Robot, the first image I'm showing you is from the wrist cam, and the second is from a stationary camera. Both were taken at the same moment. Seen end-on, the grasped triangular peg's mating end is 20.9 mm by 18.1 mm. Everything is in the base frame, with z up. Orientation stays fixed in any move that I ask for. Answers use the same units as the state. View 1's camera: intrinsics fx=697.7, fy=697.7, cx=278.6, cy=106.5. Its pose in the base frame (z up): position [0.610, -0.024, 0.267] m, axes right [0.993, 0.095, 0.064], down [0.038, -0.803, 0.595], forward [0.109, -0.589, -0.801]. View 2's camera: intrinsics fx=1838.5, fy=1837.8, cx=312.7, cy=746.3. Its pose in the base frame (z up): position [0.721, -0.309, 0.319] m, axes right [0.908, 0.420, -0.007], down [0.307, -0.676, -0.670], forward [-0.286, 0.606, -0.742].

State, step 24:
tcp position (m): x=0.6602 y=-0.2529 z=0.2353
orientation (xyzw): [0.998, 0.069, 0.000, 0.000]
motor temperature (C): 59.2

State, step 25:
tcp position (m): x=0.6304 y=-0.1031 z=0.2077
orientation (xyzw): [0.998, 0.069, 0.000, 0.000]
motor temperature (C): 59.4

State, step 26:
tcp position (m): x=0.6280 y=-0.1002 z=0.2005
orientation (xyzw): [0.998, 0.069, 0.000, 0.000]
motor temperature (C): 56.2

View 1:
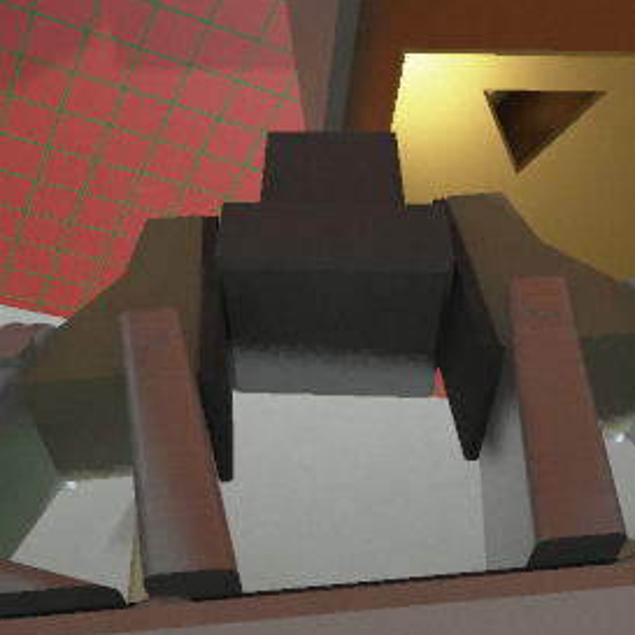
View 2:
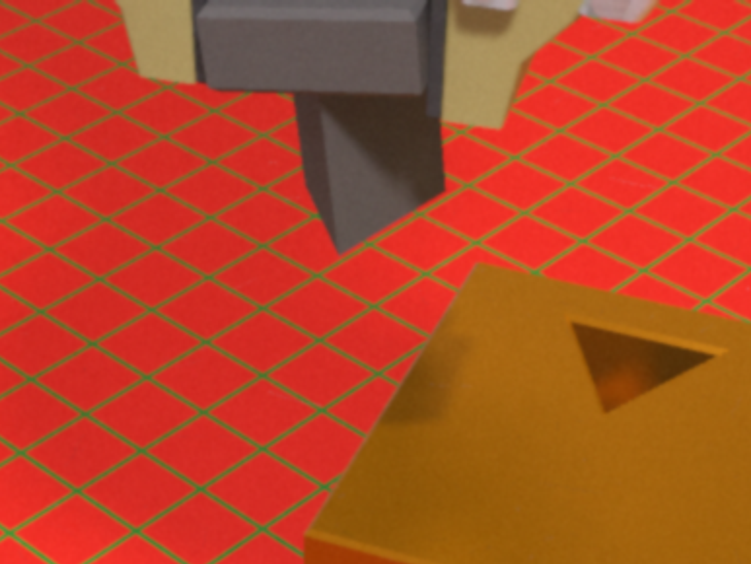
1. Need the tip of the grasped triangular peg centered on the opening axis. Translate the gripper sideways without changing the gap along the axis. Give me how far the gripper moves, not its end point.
x=0.0407 y=0.0003 z=0.0000
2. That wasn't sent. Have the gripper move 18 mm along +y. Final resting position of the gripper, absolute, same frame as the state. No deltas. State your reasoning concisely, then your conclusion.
Now at x=0.6280 y=-0.1002 z=0.2005
Move by x=0.0000 y=0.0180 z=0.0000
x: 0.6280 + 0.0000 = 0.6280
y: -0.1002 + 0.0180 = -0.0822
z: 0.2005 + 0.0000 = 0.2005
Answer: x=0.6280 y=-0.0822 z=0.2005
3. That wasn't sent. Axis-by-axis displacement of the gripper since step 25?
x=-0.0024 y=0.0029 z=-0.0072
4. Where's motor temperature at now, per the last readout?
56.2 C
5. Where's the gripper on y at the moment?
-0.1002
